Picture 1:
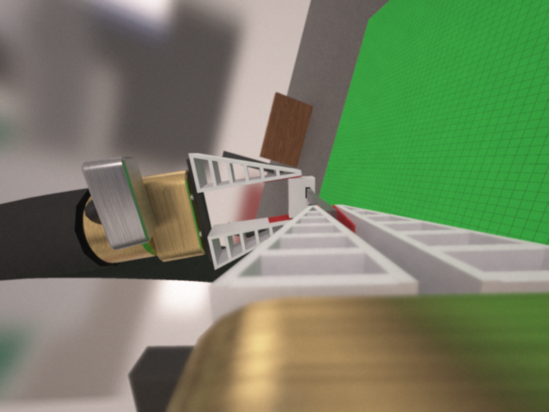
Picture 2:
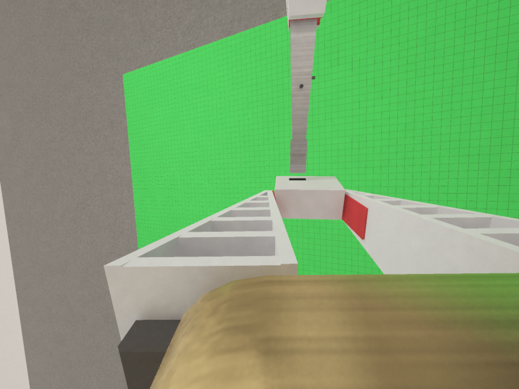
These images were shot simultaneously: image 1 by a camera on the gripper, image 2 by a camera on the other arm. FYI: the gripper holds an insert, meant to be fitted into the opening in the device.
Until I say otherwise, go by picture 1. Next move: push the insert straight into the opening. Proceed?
Yes. It's lined up and straight, so push it straight in.
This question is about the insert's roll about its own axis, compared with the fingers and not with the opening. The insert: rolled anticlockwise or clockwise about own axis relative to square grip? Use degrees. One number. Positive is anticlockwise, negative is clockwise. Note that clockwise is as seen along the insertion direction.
0
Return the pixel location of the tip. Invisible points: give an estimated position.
(308, 193)
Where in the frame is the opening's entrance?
(308, 192)
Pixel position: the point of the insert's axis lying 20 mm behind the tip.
(311, 197)
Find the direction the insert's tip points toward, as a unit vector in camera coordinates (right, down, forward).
[0.02, -0.24, 0.97]
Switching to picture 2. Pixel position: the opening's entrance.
(297, 179)
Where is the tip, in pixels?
(297, 172)
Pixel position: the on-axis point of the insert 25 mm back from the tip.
(299, 128)
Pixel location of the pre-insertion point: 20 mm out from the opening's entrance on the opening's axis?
(298, 145)
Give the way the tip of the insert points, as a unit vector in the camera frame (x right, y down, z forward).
[0.03, 0.93, 0.37]
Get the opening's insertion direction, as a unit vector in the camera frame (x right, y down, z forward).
[0.03, 0.93, 0.37]
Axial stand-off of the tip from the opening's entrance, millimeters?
4 mm
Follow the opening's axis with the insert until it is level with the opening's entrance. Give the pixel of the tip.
(297, 179)
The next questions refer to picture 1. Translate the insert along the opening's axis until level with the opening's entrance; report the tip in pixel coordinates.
(308, 192)
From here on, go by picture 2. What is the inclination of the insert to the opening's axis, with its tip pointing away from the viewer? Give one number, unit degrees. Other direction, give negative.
0
